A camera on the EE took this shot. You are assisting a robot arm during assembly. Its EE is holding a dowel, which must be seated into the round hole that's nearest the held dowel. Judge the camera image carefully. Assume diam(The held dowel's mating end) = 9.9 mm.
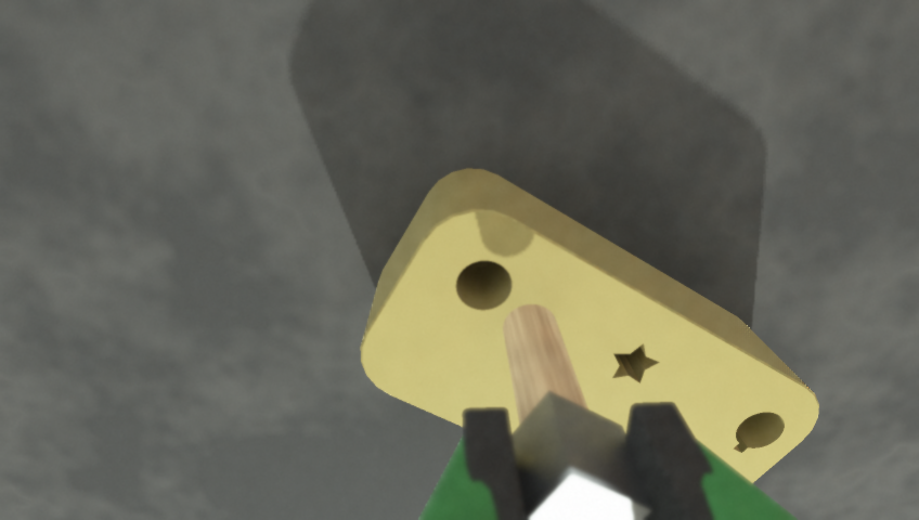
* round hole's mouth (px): (484, 285)
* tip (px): (529, 327)
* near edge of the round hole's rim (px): (478, 261)
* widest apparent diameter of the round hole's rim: 56 px
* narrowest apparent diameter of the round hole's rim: 49 px
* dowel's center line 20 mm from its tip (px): (549, 401)
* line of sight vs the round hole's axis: 29°
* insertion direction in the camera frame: [-0.02, -0.43, 0.90]
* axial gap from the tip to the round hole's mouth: 8 mm
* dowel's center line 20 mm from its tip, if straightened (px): (549, 401)
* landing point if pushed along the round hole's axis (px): (523, 304)
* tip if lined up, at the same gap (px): (486, 307)
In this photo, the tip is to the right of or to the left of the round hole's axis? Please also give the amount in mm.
7 mm right
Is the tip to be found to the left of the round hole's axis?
no
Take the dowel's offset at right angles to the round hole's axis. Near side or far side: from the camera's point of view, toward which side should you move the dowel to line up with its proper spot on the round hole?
Near side
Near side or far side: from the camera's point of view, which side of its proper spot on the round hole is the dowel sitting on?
Far side
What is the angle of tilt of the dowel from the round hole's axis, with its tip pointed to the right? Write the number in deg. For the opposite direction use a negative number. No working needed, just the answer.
0
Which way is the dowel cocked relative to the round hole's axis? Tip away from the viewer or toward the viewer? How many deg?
0°
